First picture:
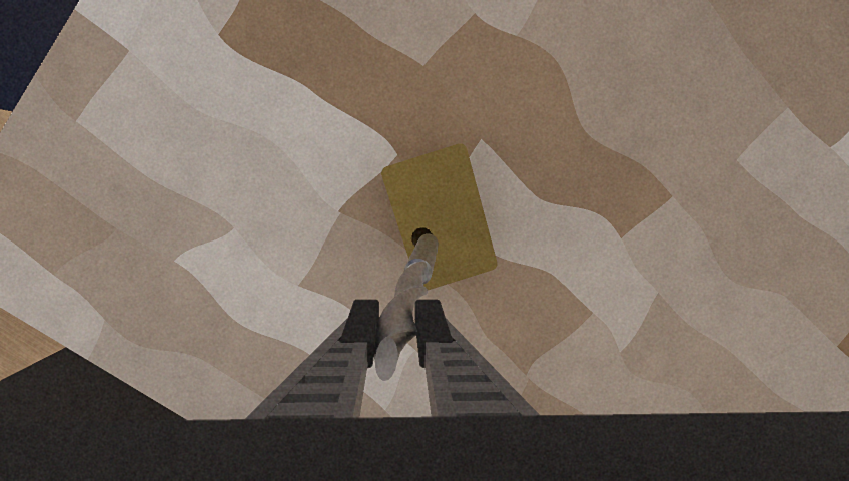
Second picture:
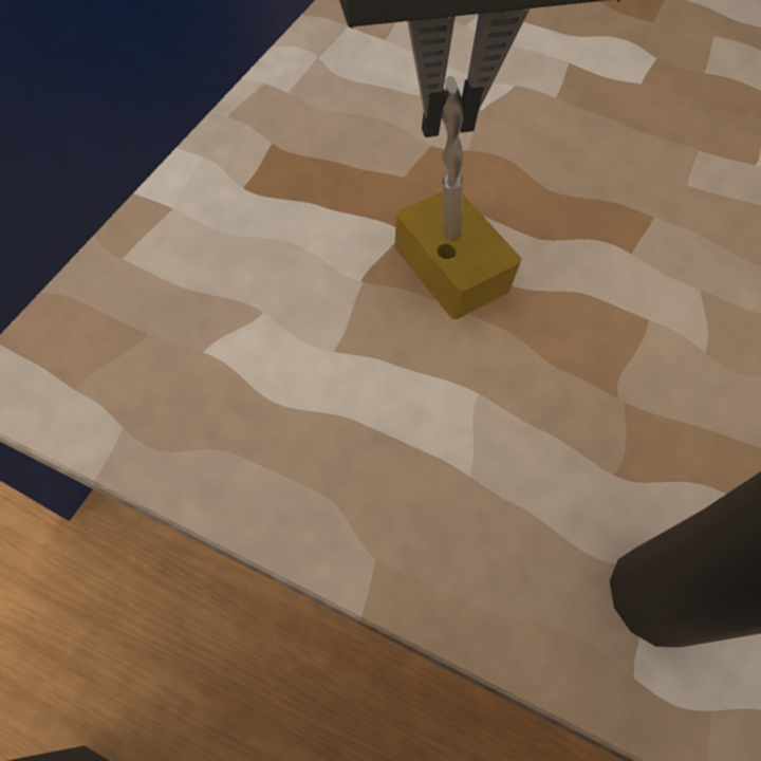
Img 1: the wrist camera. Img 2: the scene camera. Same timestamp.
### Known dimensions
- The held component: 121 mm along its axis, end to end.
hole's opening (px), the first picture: (422, 238)
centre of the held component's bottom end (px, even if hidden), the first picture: (428, 243)
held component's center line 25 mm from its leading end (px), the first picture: (424, 254)
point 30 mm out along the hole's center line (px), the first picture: (426, 248)
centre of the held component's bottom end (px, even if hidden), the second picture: (453, 235)
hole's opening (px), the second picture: (446, 251)
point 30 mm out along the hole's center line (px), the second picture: (452, 221)
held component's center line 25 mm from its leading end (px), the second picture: (452, 211)
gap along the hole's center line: 16.1 mm
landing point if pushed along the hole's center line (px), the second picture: (450, 250)
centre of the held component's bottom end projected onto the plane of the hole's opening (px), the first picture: (426, 238)
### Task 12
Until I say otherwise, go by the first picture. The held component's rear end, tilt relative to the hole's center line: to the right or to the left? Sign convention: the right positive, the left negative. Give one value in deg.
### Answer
-10
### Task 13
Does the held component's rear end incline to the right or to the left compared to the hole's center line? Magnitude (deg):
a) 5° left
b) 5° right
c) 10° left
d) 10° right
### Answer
c
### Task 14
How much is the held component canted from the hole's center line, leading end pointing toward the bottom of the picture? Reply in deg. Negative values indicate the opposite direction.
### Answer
-2
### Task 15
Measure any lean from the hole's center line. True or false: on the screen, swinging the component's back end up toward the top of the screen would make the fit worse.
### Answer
False
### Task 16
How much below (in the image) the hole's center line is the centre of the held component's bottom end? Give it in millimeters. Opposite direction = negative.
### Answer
0.3
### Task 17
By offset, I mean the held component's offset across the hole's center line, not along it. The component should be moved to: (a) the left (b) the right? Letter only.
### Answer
a
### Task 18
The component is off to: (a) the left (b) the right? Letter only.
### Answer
b
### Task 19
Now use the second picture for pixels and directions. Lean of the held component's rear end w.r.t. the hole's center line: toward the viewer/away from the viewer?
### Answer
toward
